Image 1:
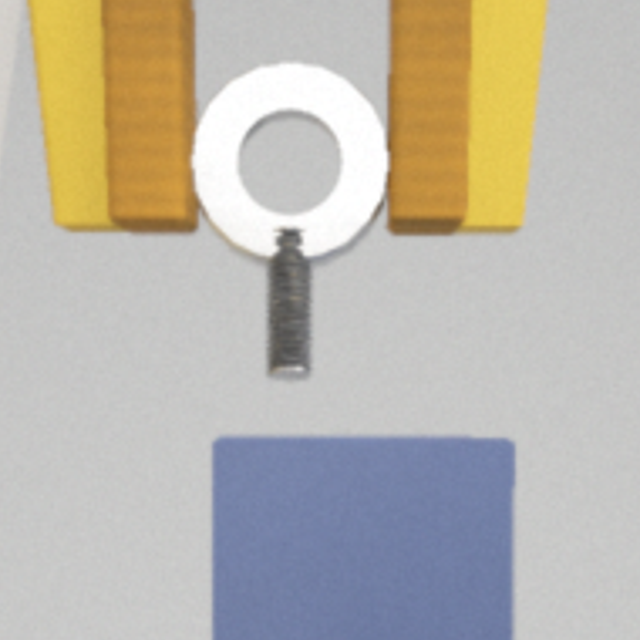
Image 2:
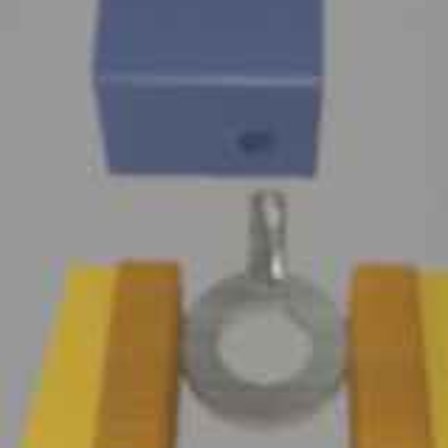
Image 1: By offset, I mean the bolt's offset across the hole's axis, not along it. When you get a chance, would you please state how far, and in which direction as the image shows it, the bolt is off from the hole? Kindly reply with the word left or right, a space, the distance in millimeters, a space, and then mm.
left 1.1 mm
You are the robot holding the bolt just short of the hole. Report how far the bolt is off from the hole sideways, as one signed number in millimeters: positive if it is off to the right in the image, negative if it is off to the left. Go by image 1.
-1.1 mm
